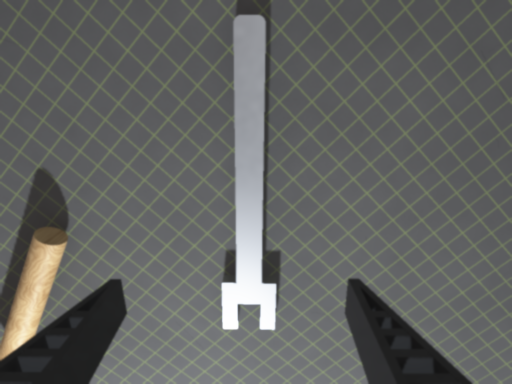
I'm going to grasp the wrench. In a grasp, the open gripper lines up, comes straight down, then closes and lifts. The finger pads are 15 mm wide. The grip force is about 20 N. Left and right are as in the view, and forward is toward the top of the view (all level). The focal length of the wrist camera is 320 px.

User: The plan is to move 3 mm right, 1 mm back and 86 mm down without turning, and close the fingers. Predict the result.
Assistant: It's held firmly, and lifts cleanly.

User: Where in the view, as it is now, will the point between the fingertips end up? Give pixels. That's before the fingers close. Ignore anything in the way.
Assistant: (250, 208)

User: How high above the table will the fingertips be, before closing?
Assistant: 5 mm

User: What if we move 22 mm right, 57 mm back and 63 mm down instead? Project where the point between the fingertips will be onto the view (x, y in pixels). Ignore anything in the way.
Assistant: (281, 308)

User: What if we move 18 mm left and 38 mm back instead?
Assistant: (192, 375)
